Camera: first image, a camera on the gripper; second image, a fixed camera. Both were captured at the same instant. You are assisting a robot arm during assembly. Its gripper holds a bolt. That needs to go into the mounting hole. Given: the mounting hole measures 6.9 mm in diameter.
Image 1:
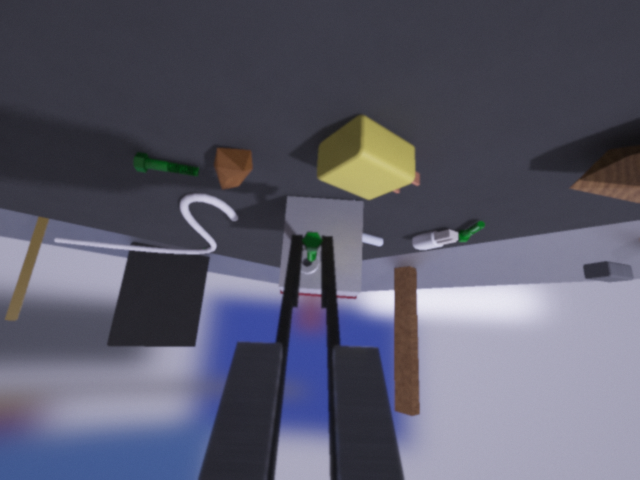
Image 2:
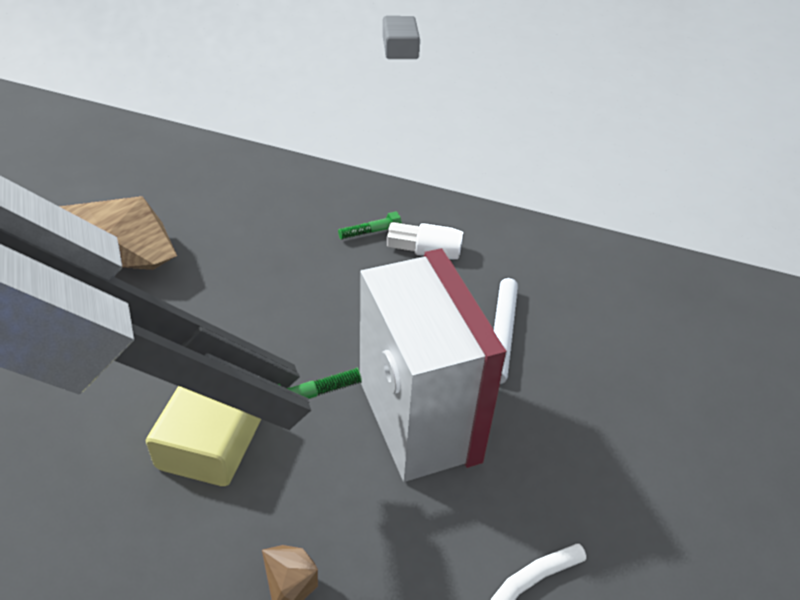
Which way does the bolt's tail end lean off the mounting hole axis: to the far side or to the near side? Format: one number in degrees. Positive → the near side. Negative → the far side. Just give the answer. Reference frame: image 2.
-2

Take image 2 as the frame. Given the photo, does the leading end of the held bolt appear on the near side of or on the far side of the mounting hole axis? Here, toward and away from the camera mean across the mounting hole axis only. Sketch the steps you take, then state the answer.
Tip at [359, 375], mounting hole at [387, 372]
Gap along the axis ≈ 9.5 mm
Pushed straight in, it lands at [384, 368]
Its miss has a component of 1.8 px to the far side
Scale that way ≈ 0.68 px/mm
Offset = 1.8 / 0.68 = 2.6 mm
So: far side
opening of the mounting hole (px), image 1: [307, 261]
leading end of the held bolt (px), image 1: [311, 257]
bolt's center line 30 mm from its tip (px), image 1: [312, 241]
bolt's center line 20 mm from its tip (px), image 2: [305, 391]
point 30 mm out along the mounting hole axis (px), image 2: [305, 393]
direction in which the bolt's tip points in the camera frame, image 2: [0.93, -0.26, 0.25]
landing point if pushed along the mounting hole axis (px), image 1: [311, 260]

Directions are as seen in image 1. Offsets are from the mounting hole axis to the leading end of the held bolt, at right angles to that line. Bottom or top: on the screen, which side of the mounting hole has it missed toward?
top
